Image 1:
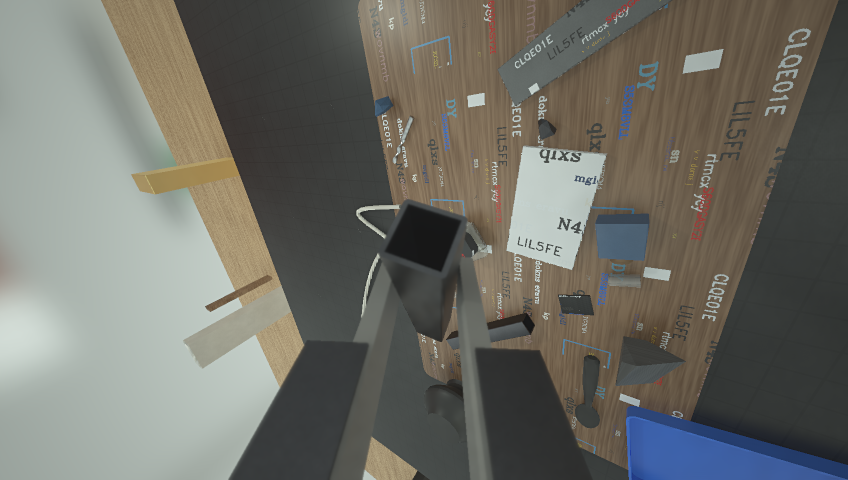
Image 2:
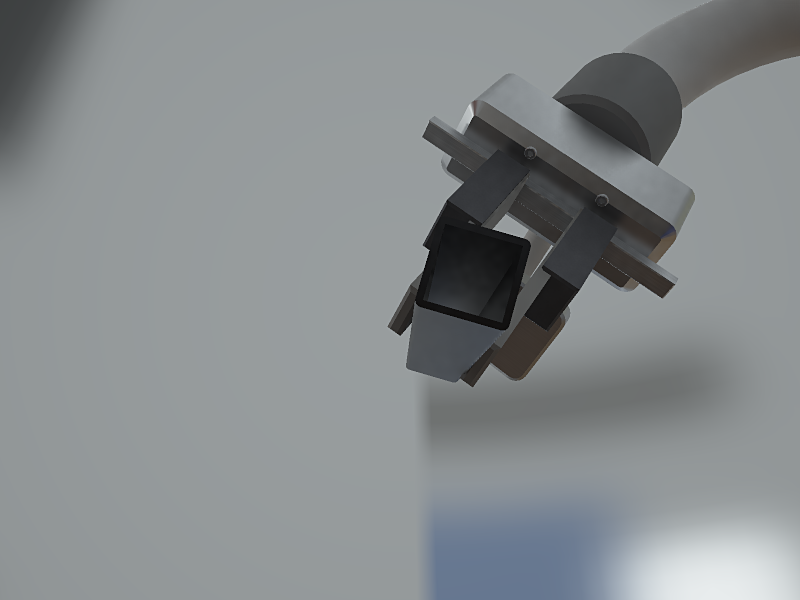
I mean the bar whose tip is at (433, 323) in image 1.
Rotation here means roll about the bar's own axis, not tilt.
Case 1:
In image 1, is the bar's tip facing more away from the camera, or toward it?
Away
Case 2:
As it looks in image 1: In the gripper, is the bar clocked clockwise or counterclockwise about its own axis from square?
Clockwise
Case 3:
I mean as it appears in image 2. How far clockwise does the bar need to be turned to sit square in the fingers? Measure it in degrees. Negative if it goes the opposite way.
+19.4
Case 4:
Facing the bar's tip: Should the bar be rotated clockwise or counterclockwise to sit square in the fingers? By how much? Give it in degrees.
19.4° clockwise
